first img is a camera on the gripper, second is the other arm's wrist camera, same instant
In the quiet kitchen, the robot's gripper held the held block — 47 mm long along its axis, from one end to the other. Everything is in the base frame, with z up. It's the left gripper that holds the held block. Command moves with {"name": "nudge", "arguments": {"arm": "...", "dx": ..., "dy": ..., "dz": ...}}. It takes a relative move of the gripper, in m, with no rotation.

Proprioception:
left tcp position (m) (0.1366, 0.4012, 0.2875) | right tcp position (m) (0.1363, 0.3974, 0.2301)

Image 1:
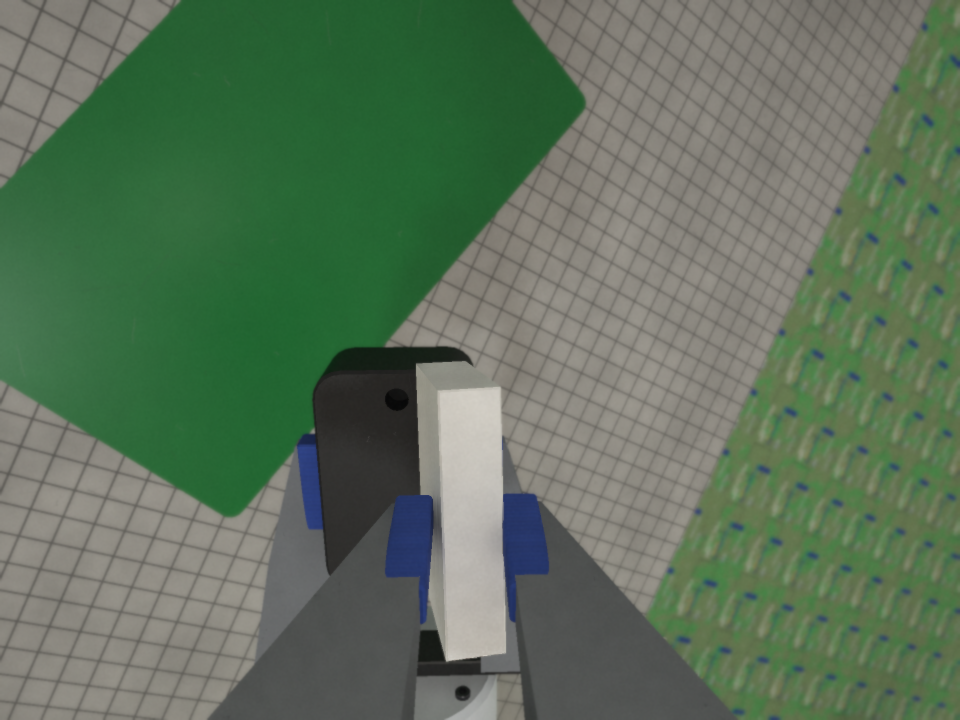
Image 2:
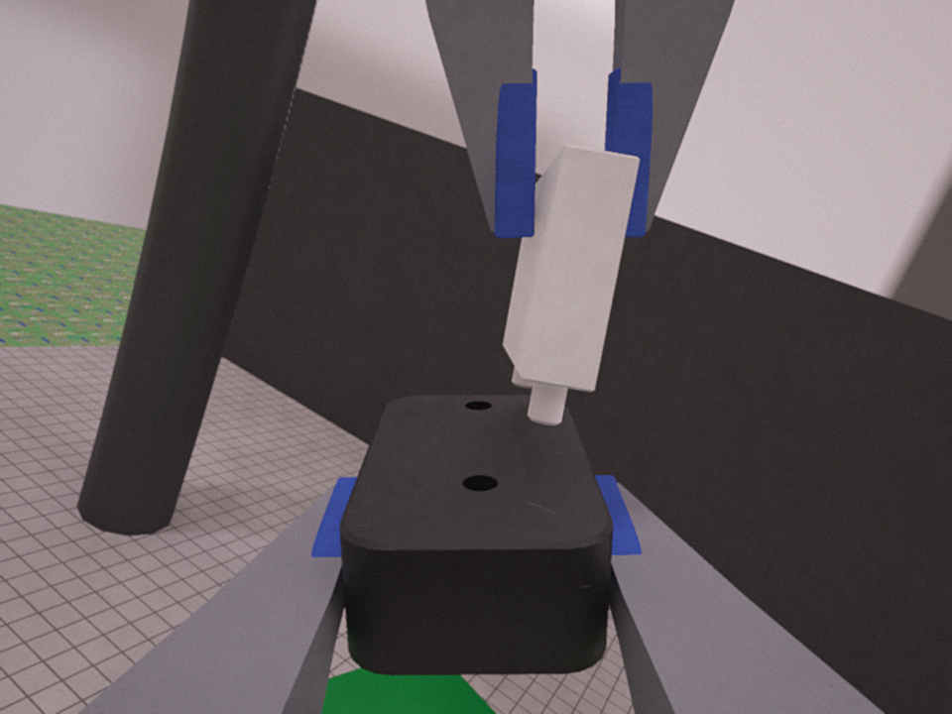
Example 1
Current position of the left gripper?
(0.1366, 0.4012, 0.2875)
